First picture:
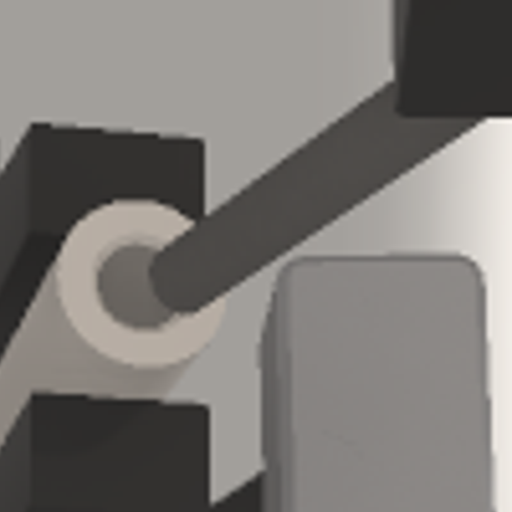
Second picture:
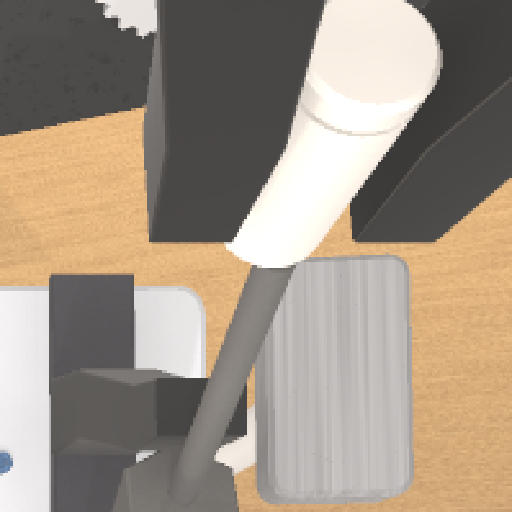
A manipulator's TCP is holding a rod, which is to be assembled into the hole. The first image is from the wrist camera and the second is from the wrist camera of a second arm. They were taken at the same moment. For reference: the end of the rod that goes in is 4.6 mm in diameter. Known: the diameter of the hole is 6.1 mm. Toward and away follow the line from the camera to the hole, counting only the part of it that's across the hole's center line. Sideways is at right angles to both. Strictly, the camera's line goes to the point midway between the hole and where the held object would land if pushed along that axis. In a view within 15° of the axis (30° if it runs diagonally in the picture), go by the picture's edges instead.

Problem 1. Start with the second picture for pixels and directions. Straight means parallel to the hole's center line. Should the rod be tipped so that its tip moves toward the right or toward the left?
Its tip should move toward the right.
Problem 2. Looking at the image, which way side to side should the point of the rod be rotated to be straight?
Right
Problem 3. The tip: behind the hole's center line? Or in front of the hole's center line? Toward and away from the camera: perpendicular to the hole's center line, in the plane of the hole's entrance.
behind
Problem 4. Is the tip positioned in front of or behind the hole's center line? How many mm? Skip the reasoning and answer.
behind, 2 mm
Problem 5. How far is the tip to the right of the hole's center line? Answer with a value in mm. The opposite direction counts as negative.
3
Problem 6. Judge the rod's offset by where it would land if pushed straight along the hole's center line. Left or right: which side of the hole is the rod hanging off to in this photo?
right
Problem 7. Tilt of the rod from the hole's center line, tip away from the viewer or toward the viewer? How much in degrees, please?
away, 12.7 deg
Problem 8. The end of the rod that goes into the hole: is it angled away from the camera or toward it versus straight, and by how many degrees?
Away from the camera, 12.7°
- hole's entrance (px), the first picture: (142, 283)
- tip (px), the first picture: (180, 280)
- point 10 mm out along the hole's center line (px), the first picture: (184, 218)
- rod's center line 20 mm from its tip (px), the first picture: (368, 148)
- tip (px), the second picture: (277, 256)
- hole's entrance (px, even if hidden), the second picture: (269, 215)
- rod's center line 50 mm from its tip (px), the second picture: (183, 491)
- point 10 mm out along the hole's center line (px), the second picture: (241, 260)
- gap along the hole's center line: 9 mm
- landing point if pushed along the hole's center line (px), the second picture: (305, 214)
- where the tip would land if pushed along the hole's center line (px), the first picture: (142, 336)
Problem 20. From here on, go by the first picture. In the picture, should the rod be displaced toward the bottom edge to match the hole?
No
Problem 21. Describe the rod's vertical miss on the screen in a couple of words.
Too far down
